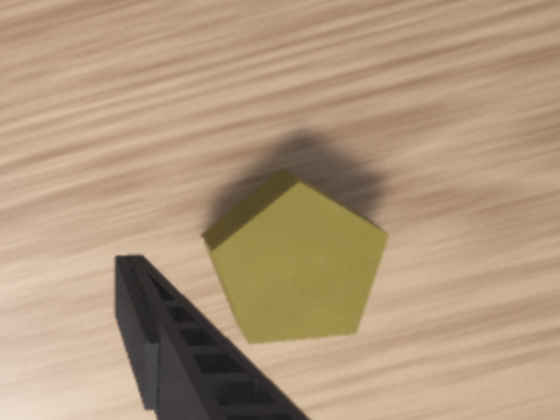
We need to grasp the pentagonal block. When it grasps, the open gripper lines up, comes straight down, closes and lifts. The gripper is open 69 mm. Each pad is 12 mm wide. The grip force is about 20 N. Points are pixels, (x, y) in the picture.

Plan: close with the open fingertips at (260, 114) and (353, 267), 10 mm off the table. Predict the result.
A finger hits the pentagonal block on the way in.
